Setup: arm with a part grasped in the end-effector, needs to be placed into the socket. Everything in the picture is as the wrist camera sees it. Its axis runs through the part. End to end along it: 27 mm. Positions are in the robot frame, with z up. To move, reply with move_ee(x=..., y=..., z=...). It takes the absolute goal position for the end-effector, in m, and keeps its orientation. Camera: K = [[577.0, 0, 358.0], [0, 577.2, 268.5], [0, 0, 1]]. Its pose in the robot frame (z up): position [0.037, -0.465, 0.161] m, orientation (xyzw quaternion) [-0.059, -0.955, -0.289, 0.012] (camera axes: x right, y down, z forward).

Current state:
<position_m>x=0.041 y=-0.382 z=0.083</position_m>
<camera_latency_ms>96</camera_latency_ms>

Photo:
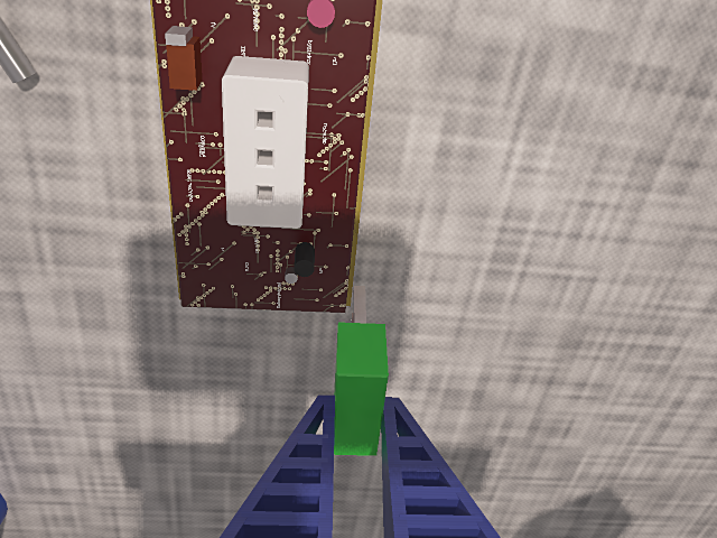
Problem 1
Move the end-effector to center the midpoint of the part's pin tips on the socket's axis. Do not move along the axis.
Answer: move_ee(x=0.056, y=-0.418, z=0.083)
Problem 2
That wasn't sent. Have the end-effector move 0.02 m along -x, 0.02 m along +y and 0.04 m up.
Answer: move_ee(x=0.021, y=-0.362, z=0.123)
